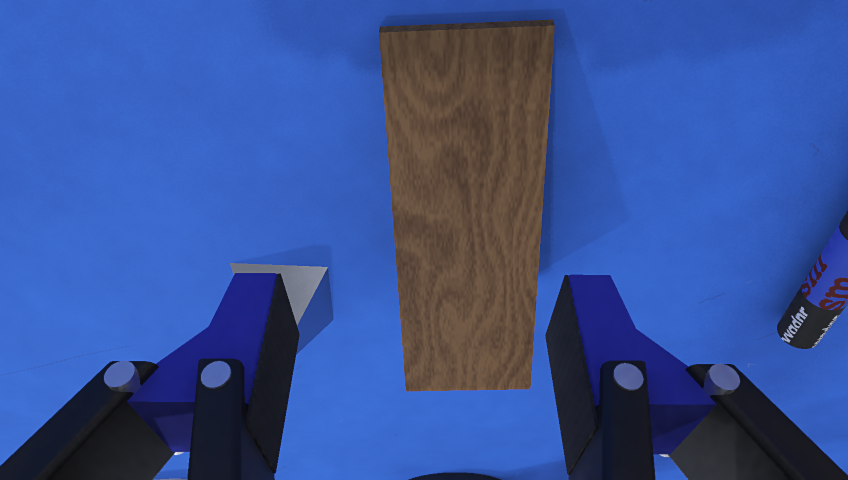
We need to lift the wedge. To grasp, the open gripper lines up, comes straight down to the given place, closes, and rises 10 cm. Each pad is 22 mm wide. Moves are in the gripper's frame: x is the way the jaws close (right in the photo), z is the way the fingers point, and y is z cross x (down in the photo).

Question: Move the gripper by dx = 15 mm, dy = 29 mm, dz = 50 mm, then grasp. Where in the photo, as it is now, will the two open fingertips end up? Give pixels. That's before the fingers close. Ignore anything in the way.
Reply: (385, 221) and (561, 222)

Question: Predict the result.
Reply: It's held firmly, and lifts cleanly.
